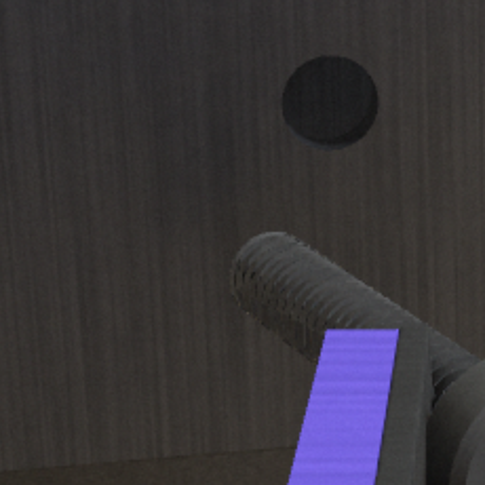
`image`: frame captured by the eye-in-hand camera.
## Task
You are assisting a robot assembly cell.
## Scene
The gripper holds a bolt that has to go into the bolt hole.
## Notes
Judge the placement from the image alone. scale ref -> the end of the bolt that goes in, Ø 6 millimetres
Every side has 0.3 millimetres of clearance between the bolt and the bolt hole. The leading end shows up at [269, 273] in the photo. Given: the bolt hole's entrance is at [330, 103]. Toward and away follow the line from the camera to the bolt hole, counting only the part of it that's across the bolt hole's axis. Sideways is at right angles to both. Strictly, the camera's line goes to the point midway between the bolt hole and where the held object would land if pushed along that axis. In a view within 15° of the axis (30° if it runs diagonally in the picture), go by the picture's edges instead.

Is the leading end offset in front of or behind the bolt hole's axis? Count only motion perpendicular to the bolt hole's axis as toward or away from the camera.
behind
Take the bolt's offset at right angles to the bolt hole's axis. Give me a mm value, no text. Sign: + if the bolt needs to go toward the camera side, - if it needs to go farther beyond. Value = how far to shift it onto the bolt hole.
6.6
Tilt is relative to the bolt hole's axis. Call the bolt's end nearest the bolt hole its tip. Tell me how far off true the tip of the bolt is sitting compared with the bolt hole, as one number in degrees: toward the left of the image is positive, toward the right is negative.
15°
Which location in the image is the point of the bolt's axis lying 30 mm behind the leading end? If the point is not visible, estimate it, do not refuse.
[473, 420]
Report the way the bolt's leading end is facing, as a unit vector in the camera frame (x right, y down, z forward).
[-0.46, -0.28, 0.84]
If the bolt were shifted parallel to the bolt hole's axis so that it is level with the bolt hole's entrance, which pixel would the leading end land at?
[257, 235]
